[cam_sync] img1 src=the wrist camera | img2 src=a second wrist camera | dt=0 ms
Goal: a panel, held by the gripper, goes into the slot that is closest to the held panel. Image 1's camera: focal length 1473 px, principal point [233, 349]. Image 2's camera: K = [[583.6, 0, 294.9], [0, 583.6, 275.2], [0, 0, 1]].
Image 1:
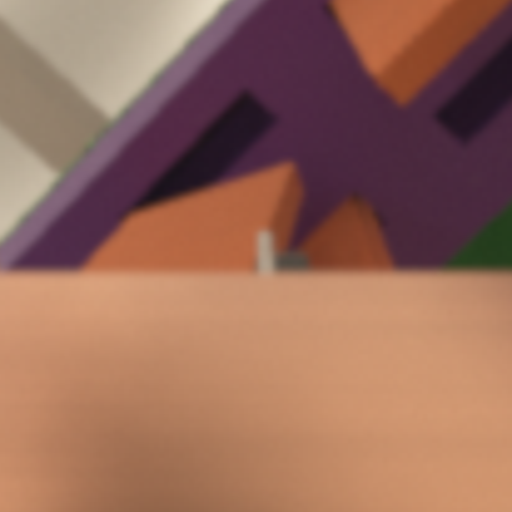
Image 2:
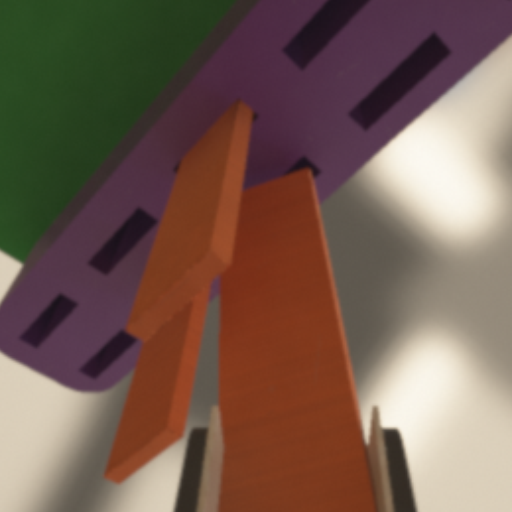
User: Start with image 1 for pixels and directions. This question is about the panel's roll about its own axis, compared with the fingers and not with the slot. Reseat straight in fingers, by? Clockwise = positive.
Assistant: +19°
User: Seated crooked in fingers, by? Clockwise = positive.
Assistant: -19°
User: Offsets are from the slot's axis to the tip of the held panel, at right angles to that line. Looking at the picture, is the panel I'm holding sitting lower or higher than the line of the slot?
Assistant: lower
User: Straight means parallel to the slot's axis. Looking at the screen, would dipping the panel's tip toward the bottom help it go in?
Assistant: No
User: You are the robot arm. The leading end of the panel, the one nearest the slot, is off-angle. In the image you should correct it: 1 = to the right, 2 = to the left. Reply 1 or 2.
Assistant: 2
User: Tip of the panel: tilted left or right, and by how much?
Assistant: Right by 5°
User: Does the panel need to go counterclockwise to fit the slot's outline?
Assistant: Yes
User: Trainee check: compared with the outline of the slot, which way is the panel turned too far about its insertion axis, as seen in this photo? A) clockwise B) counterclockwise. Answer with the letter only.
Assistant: A
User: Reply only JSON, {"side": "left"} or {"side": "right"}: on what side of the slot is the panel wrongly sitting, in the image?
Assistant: {"side": "right"}
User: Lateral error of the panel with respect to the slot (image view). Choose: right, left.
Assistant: Right
